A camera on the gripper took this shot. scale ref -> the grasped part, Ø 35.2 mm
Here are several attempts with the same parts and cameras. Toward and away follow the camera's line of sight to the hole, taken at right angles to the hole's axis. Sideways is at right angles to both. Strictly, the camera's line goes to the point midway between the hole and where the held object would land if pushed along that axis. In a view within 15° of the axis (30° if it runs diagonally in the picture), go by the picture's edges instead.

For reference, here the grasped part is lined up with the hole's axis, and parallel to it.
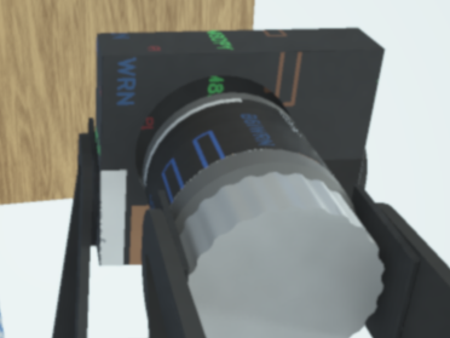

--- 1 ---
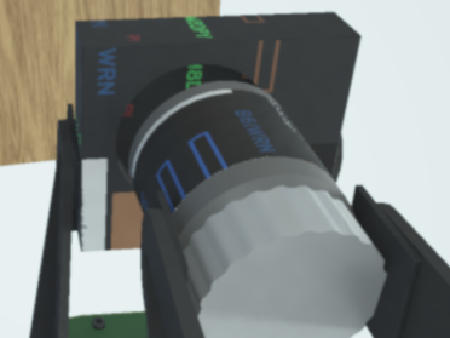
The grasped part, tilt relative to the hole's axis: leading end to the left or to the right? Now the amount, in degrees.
Left, 1°
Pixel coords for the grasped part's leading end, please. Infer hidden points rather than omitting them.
(205, 149)
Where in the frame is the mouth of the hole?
(194, 139)

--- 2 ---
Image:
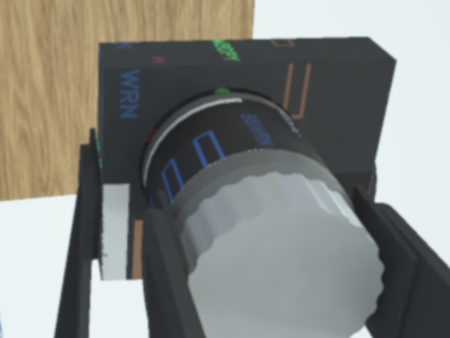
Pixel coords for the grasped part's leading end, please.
(221, 165)
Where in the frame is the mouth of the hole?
(220, 165)

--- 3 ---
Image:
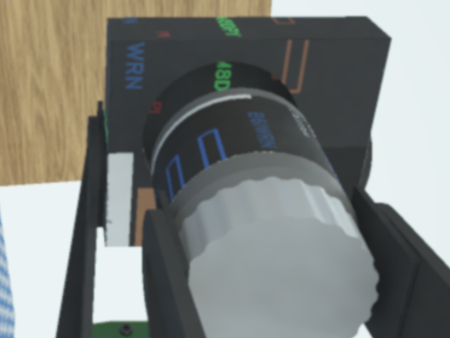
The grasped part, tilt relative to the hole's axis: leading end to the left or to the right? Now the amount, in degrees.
Right, 3°
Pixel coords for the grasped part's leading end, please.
(230, 158)
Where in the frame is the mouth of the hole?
(220, 137)

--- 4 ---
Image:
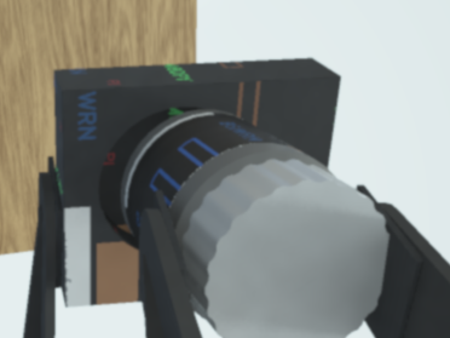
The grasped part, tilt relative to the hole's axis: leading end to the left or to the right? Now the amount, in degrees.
Left, 5°
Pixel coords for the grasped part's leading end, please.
(194, 185)
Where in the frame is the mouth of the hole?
(178, 185)

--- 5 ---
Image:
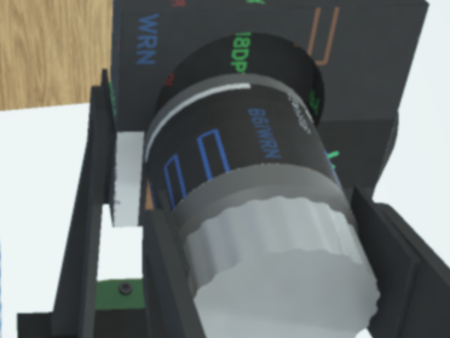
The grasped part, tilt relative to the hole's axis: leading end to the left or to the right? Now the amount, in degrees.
Right, 3°
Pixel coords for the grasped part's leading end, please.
(224, 137)
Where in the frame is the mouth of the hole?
(239, 112)

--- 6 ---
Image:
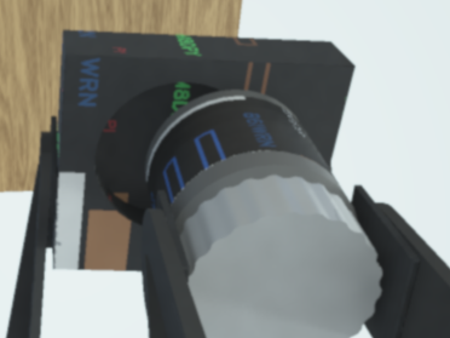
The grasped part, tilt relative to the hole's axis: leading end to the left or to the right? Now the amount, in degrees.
Right, 1°
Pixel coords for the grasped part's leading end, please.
(224, 161)
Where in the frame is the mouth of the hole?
(176, 160)

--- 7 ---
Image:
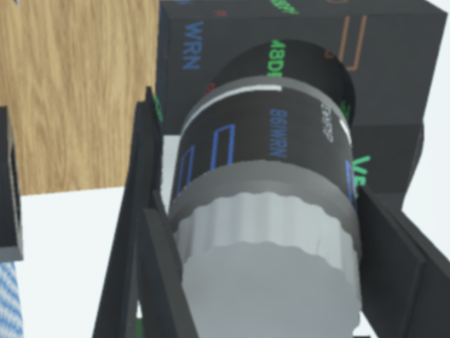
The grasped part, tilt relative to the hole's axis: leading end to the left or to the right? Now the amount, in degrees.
Right, 14°
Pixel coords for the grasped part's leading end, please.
(262, 141)
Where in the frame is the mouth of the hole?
(276, 116)
